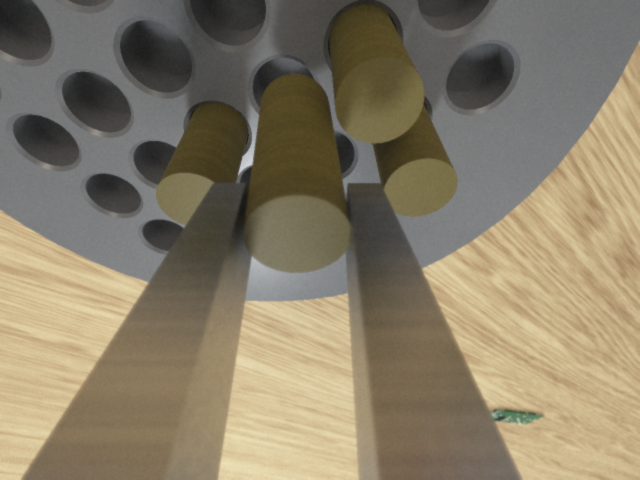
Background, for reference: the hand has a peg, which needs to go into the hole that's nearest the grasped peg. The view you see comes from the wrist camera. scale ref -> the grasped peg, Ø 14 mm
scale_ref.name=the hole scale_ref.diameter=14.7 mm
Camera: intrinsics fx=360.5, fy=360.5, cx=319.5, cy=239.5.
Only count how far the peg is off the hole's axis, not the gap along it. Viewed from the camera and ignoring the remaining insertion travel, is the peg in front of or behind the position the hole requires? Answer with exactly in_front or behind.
in_front
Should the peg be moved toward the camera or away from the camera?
away from the camera
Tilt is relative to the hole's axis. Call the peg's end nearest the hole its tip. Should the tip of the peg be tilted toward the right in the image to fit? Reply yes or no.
yes
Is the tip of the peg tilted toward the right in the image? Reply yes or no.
no
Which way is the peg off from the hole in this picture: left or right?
right
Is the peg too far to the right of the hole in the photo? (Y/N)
Y
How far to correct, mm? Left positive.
2.6 mm
